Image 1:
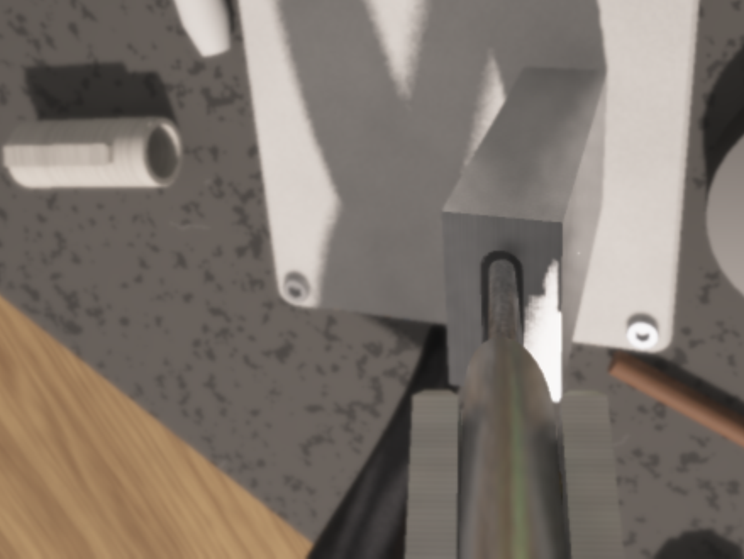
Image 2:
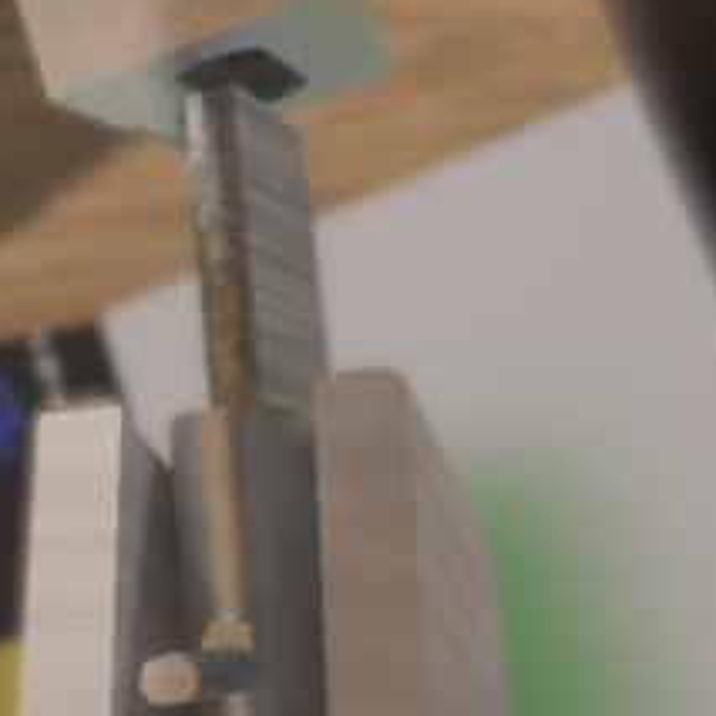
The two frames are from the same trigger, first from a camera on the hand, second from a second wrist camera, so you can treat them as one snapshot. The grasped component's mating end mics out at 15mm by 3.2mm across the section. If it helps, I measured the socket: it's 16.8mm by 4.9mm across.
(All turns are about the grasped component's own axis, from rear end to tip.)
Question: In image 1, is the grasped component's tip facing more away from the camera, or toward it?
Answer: Away
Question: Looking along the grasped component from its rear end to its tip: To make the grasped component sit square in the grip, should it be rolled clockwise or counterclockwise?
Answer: Clockwise
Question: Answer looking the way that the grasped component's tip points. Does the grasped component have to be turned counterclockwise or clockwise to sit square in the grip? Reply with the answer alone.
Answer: Clockwise
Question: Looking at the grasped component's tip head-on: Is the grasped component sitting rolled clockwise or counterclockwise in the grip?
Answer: Clockwise
